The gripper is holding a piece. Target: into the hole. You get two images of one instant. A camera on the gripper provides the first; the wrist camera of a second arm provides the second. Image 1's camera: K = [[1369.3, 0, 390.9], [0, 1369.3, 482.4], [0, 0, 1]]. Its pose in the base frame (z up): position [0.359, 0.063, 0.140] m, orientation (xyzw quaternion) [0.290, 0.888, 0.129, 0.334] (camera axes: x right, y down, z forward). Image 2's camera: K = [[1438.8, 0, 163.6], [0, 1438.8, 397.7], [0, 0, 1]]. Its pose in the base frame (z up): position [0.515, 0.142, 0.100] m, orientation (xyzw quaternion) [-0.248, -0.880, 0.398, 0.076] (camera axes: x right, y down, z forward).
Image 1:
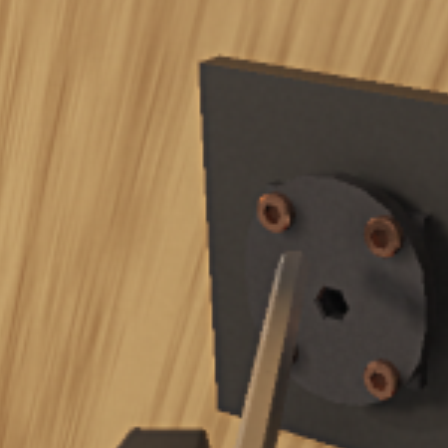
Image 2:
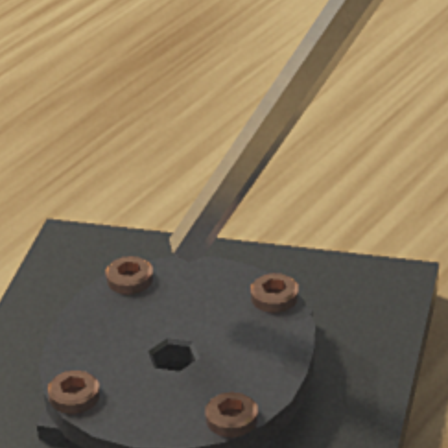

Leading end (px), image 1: [294, 263]
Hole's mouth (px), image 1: [332, 305]
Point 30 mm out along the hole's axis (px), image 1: [177, 397]
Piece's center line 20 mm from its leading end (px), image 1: [279, 335]
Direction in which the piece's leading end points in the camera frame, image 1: [0.02, -0.51, 0.86]
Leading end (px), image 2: [184, 249]
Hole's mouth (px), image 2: [173, 354]
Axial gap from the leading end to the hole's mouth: 7 mm
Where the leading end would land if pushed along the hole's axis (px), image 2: [188, 305]
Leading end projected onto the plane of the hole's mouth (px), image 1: [327, 245]
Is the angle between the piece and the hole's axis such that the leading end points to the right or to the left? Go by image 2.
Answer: Left
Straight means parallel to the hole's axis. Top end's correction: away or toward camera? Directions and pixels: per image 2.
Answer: away
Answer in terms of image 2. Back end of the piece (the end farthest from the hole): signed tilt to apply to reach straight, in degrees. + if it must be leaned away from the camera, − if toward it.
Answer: 11°
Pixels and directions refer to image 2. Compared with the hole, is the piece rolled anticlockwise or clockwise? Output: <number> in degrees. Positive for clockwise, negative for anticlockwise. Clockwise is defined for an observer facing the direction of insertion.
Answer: 0
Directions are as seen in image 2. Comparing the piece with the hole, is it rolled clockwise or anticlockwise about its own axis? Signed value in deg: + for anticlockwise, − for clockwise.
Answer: 0
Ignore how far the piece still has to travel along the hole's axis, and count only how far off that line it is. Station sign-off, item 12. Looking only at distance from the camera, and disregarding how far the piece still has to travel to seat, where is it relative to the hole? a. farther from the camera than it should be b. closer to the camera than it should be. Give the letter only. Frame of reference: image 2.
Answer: a
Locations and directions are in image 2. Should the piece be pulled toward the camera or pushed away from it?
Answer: pulled
